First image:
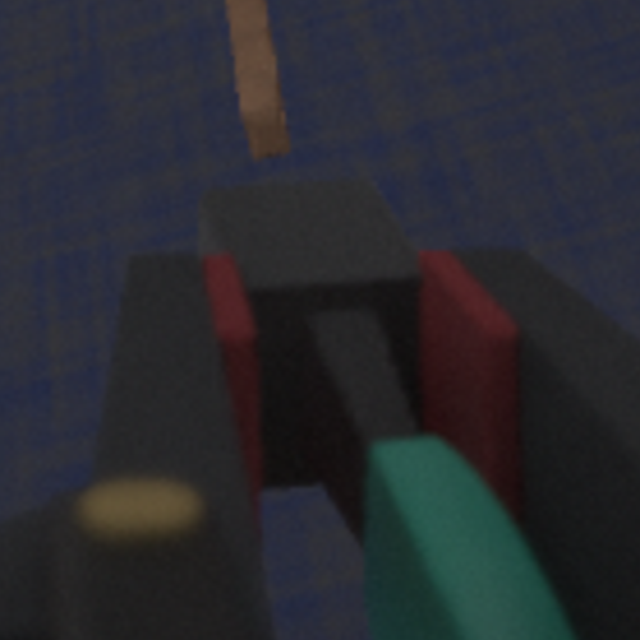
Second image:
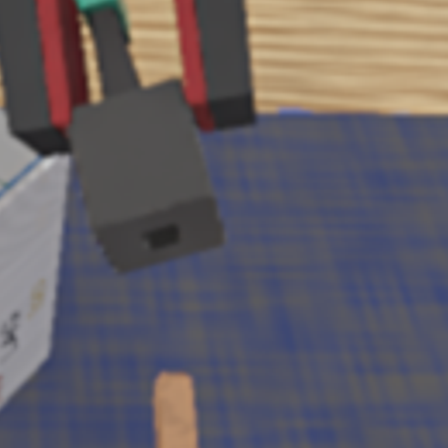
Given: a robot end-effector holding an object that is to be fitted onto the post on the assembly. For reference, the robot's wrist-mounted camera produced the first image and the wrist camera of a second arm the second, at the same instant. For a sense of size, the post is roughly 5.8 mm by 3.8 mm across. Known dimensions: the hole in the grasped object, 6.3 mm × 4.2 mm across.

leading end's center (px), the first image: [284, 273]
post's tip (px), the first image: [267, 139]
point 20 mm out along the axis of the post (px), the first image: [290, 292]
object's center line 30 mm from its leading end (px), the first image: [398, 511]
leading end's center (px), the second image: [162, 237]
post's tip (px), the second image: [171, 382]
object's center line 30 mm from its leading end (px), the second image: [108, 31]
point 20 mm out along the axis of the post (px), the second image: [160, 237]
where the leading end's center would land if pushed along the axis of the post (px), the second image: [173, 377]
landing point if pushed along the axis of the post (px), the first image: [263, 129]
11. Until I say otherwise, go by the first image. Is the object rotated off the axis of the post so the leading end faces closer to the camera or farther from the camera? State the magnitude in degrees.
farther, 12 deg
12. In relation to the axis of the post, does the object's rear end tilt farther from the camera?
no
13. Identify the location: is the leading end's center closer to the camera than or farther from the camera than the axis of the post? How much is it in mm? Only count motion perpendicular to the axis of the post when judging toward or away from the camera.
closer, 1 mm
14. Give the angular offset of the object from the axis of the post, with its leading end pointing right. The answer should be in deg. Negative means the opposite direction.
-10
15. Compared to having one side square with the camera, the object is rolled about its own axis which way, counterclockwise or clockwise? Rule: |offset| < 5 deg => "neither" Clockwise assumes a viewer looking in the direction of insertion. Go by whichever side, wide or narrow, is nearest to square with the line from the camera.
clockwise
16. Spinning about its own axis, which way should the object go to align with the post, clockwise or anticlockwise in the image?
It should go anticlockwise.
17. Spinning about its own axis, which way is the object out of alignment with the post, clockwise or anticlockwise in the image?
It's out clockwise.
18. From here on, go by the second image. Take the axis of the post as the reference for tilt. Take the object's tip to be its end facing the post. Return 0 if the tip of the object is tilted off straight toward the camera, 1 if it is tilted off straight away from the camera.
1
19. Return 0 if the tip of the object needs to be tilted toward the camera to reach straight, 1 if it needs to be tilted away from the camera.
0
